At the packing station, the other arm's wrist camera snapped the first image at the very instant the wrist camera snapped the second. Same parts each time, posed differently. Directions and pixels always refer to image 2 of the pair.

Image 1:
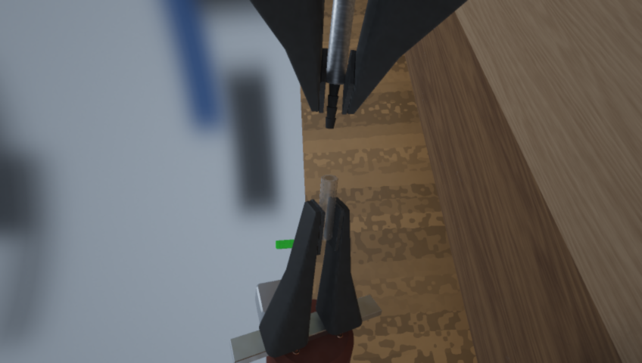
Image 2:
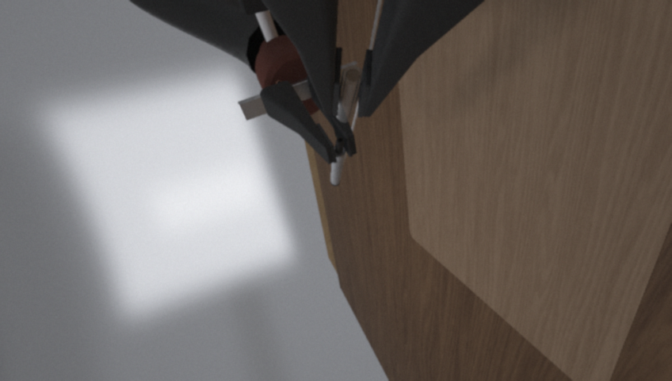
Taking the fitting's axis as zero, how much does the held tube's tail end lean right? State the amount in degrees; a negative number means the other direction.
2

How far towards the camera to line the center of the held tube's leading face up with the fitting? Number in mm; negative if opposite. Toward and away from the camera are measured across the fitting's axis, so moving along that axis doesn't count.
4.9
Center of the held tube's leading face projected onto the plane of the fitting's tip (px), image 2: (342, 132)
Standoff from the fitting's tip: 27.1 mm

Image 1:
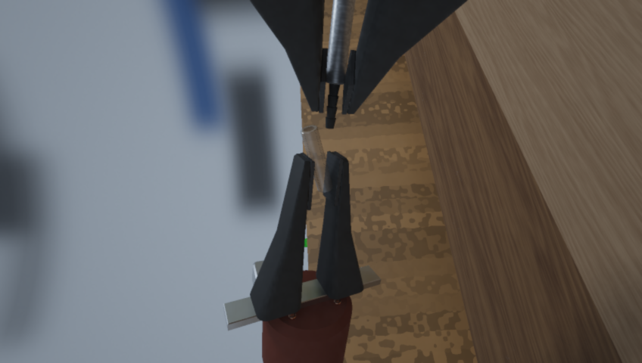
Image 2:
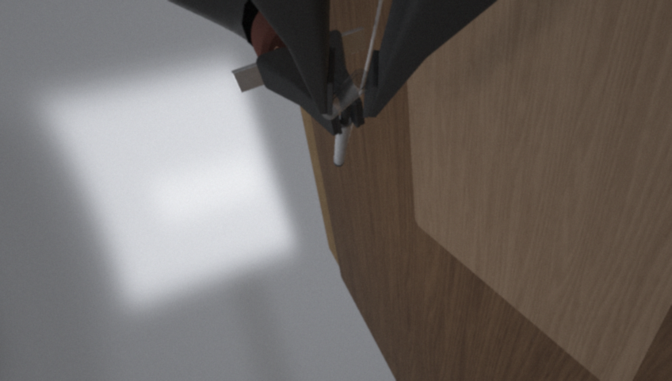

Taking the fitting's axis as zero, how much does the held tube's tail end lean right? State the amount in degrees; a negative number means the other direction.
21

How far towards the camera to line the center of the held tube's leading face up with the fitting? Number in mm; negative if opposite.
-5.1

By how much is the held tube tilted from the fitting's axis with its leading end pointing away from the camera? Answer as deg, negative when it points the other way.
0
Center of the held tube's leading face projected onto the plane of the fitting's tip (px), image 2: (328, 112)
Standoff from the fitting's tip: 1.8 mm

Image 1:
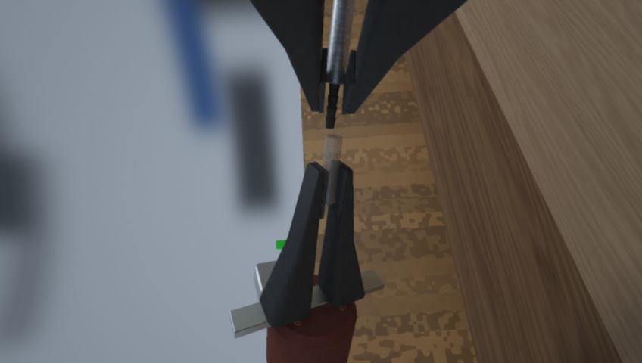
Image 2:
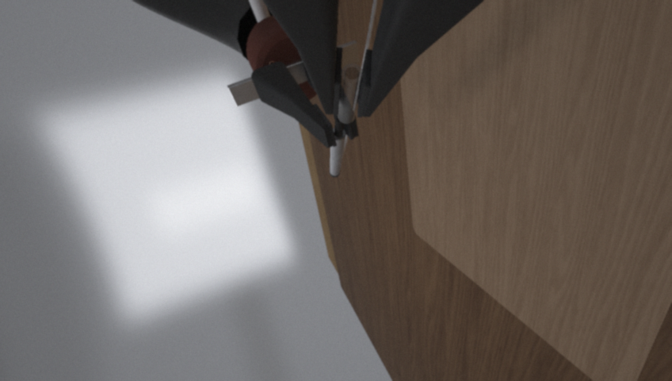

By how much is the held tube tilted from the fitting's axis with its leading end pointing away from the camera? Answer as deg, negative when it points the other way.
-2
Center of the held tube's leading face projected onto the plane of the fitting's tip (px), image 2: (345, 119)
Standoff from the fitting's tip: 4.5 mm
